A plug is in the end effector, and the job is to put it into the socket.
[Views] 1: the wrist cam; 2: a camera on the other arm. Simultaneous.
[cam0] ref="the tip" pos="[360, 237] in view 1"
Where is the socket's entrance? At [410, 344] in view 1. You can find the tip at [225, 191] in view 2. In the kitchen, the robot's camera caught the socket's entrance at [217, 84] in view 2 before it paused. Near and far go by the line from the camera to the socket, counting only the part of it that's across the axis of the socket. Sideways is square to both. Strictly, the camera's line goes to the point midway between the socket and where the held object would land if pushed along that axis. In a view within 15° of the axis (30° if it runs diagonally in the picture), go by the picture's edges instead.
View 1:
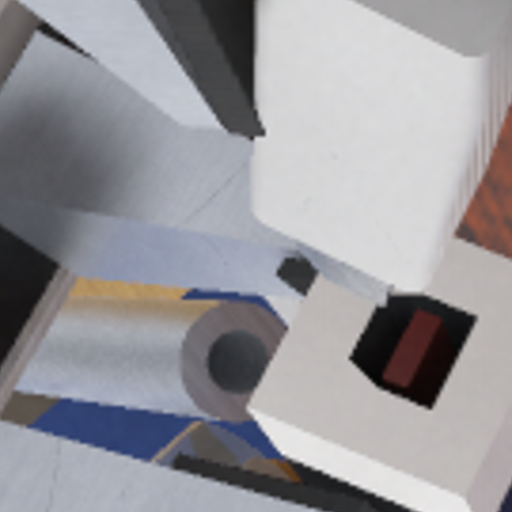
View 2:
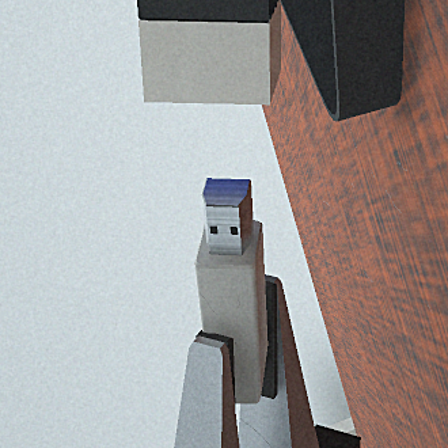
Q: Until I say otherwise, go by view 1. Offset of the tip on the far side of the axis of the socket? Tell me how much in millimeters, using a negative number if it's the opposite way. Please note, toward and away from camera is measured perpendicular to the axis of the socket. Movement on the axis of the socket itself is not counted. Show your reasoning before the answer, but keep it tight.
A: View 1: tip at [360, 237], socket at [410, 344]
View 2: tip at [225, 191], socket at [217, 84]
Let g be the gap along the axis, d the offset away from view 1's camera, and s the offset to the right in view 1
s ≈ 0.0 mm
In view 1 it looks 8.4 mm out along the axis: 0.37 g + 0.93 d = 8.4
In view 2 it looks 18.7 mm out along the axis: 0.95 g + 0.27 d - 0.16 s = 18.7
Solving: g = 19.3 mm, d = 1.4 mm
Final answer: 1.4
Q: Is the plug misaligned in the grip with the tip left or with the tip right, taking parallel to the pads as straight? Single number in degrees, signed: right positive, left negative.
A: -14
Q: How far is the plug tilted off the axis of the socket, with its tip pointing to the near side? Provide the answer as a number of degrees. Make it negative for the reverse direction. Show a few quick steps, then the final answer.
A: Tip at [360, 237]
30 mm back along its center line: [389, 96]
If it were straight, that would be at [269, 36]
The difference has a component of 92.2 px to the near side
At about 15.68 px/mm, that's 92.2 / 15.68 = 5.9 mm
Its rear end leans asin(5.9 / 30) = 11° that way, so its tip points to the far side
Final answer: -11
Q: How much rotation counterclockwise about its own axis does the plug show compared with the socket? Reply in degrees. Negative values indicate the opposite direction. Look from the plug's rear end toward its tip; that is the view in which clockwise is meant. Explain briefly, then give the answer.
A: Across its tip, its midline runs from [313, 213] to [408, 259]
Matched to the socket, that would run from [313, 213] to [408, 260]
So it's rolled about 0°
Final answer: 0
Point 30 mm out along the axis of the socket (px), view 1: [341, 192]
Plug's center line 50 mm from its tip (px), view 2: [239, 371]
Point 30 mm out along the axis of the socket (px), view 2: [223, 242]
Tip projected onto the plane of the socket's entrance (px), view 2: [221, 86]
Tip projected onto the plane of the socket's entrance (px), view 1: [403, 329]
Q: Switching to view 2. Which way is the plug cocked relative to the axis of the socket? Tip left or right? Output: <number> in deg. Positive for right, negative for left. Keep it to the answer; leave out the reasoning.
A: -2
